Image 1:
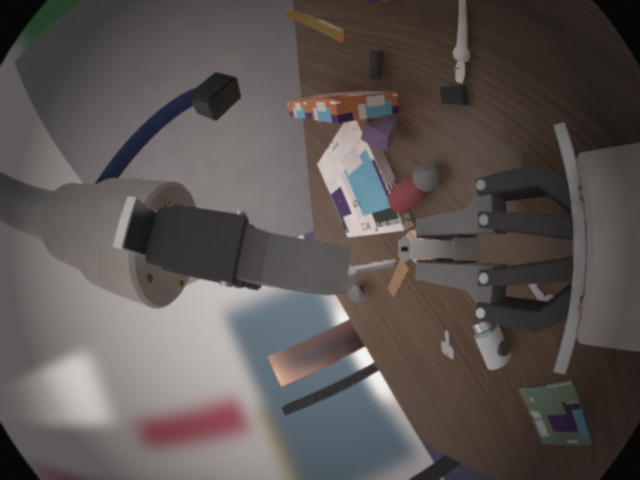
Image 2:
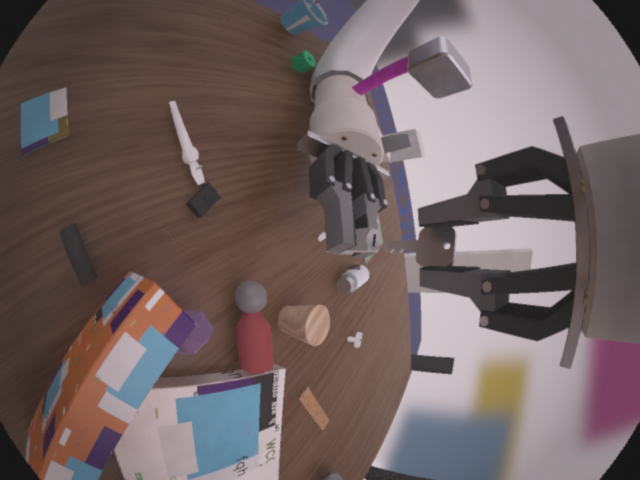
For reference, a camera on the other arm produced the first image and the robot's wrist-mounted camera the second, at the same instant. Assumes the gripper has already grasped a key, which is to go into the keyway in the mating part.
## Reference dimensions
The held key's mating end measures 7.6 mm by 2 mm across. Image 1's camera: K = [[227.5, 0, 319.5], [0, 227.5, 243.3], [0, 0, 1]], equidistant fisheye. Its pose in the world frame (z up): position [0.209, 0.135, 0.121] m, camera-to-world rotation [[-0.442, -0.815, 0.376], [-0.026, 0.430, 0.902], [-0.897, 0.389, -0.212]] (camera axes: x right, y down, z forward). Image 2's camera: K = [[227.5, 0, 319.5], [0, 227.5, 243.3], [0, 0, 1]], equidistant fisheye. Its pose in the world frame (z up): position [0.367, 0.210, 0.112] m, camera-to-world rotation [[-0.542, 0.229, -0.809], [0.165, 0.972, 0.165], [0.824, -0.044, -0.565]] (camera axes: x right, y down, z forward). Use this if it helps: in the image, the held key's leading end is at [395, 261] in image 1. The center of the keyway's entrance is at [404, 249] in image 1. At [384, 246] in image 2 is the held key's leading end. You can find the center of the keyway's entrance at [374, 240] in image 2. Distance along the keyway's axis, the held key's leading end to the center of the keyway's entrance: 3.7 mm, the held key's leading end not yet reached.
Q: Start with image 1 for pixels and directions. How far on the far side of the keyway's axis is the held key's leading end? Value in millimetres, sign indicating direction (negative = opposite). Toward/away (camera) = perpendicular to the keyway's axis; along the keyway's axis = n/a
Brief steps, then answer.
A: Image 1: tip at [395, 261], keyway at [404, 249]
Image 2: tip at [384, 246], keyway at [374, 240]
Let g be the gap along the axis, d the offset away from image 1's camera, and s the offset downward in image 1
s ≈ 6.6 mm
In image 1 it looks 4.8 mm out along the axis: 0.89 g + 0.46 d - 0.01 s = 4.8
In image 2 it looks 4.6 mm across the axis (down is positive): 0.98 d + 0.21 s = 4.6
Solving: g = 3.8 mm, d = 3.3 mm
Answer: 3.3
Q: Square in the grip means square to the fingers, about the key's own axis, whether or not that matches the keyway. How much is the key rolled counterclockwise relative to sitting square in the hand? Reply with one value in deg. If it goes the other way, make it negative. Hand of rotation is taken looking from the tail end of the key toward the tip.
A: -19
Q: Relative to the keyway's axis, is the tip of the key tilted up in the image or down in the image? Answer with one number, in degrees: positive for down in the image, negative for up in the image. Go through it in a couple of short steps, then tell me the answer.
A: Tip at [395, 261]
20 mm back along its center line: [360, 268]
If it were straight, that would be at [360, 262]
The difference has a component of 6.4 px down in the image
At about 1.98 px/mm, that's 6.4 / 1.98 = 3.2 mm
Its tail end leans asin(3.2 / 20) = 9° that way, so its tip points up in the image
Answer: -9
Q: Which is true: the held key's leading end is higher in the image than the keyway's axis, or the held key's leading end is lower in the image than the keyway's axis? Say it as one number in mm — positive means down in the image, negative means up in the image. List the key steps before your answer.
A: Tip at [395, 261], keyway at [404, 249]
Gap along the axis ≈ 3.7 mm
Pushed straight in, it lands at [401, 261]
Its miss has a component of 12.5 px down in the image
Scale that way ≈ 1.89 px/mm
Offset = 12.5 / 1.89 = 6.6 mm
Answer: 6.6
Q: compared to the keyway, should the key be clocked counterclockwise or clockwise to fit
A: counterclockwise
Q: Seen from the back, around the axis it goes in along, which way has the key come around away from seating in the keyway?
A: Clockwise
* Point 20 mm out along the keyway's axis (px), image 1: [369, 248]
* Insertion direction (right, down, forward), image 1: [0.99, 0.01, 0.11]
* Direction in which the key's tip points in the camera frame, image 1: [0.98, -0.15, 0.13]
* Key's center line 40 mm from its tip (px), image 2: [442, 246]
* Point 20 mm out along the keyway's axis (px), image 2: [397, 239]
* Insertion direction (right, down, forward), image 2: [-0.52, 0.02, 0.86]
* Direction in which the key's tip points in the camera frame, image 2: [-0.65, 0.01, 0.76]
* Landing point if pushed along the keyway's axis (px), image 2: [380, 246]
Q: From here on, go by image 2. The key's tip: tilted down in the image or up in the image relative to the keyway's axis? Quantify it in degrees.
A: Up, 1°
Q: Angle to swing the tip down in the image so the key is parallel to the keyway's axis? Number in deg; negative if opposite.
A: 1
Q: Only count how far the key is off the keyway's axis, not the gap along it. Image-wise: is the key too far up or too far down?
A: Too far down
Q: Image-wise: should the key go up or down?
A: Up
